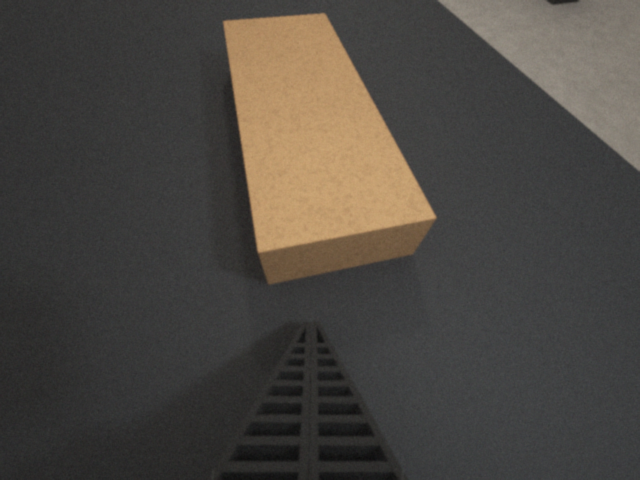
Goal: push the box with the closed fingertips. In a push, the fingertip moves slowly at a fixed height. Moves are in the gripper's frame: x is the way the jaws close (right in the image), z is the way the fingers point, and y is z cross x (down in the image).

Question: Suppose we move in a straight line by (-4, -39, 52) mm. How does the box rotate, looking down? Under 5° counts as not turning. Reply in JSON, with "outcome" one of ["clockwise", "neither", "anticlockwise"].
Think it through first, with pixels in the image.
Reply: The push goes from (311, 334) to (306, 211).
In the image, it goes mostly up.
The center of mass is at (303, 119). Projected to the push's height, it's at (303, 133).
The push's line passes through the center of mass.
Pushing up, through the center of mass, slides it with almost no turn.
Answer: {"outcome": "neither"}
